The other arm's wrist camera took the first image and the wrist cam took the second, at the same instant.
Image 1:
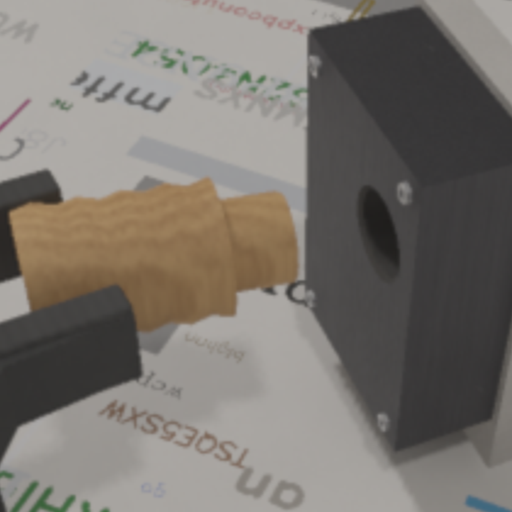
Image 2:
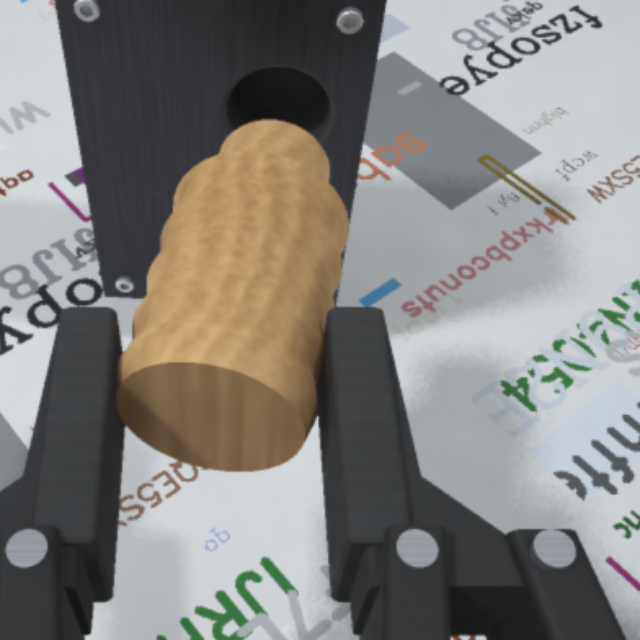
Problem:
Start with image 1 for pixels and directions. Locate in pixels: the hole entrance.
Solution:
(378, 234)
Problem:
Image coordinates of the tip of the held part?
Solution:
(287, 236)
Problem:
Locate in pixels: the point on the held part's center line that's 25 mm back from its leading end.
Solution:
(163, 257)
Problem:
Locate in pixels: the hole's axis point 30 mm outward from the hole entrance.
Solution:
(243, 271)
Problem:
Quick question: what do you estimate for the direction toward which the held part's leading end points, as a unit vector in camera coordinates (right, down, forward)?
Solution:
[0.94, -0.20, 0.26]
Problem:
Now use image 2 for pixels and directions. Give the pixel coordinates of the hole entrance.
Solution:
(278, 115)
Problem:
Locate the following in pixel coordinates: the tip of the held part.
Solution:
(274, 164)
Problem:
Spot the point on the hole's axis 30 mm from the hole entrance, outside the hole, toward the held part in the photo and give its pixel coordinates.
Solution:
(270, 232)
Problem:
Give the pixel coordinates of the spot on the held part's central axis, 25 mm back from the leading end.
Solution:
(246, 275)
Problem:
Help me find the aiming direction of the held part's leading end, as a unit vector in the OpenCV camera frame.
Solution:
[0.20, -0.81, 0.56]
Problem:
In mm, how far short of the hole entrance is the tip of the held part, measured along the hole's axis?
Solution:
20.5 mm
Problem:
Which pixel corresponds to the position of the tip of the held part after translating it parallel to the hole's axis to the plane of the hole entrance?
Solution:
(279, 86)
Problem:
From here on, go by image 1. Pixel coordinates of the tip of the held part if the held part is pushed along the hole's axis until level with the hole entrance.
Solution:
(379, 212)
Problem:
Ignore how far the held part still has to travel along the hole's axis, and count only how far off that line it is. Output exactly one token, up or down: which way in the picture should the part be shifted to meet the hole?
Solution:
down
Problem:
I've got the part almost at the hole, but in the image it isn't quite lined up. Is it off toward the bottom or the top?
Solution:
top
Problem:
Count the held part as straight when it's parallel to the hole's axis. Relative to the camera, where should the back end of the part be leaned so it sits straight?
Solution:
Toward the camera
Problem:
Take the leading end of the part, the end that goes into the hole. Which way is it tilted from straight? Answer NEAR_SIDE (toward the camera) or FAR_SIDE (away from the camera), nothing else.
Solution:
NEAR_SIDE
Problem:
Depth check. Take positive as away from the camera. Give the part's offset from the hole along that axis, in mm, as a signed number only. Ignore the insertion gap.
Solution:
-4.4
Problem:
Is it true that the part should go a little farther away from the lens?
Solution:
Yes
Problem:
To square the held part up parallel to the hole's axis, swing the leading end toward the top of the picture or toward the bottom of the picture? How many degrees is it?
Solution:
5° up
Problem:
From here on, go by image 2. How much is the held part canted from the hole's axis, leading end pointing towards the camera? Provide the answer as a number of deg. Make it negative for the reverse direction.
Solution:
0
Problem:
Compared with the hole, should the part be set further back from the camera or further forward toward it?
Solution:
Further back
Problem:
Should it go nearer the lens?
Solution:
No
